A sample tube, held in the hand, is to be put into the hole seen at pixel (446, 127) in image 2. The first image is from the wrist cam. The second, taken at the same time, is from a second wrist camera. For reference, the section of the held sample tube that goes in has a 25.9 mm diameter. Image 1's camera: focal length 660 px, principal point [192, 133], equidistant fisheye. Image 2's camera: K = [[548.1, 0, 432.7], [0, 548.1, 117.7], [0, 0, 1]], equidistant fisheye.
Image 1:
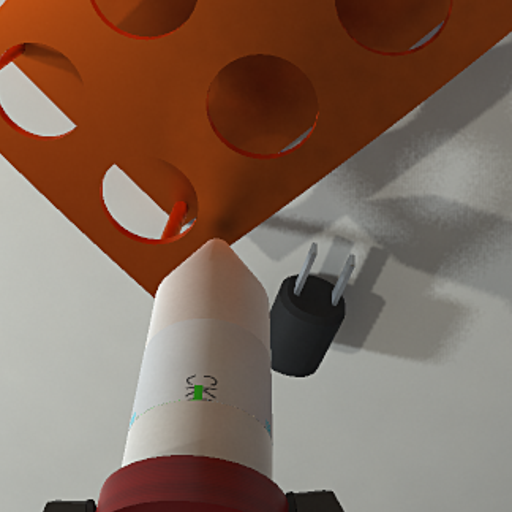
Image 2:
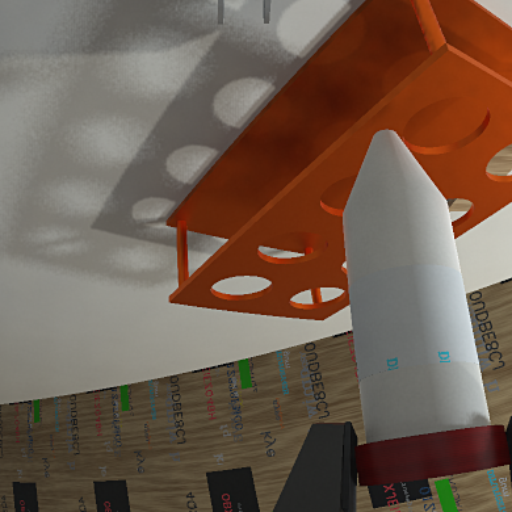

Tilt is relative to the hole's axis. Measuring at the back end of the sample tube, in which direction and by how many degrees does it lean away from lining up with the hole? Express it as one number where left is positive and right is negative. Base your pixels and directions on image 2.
+6°
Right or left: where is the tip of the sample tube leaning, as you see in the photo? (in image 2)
right
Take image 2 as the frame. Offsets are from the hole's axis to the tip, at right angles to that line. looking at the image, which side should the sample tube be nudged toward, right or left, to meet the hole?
right
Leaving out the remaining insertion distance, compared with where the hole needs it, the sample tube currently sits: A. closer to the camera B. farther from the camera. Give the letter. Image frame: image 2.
A
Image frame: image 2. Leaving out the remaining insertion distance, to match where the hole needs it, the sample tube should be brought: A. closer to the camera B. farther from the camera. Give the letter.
B
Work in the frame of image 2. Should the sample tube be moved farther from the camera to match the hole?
Yes
